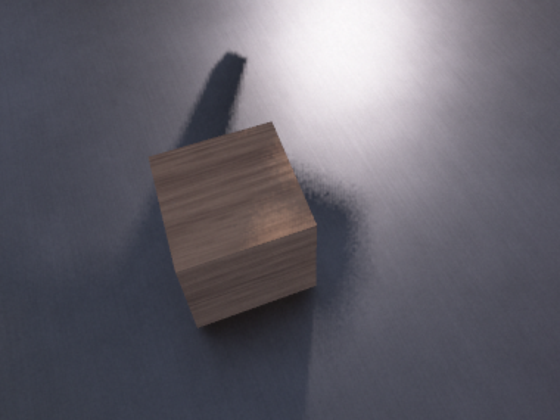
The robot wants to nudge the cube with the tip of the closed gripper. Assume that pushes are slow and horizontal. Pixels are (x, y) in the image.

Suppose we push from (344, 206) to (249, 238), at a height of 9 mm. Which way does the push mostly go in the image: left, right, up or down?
left

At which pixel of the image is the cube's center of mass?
(235, 223)

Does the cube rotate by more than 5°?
No.
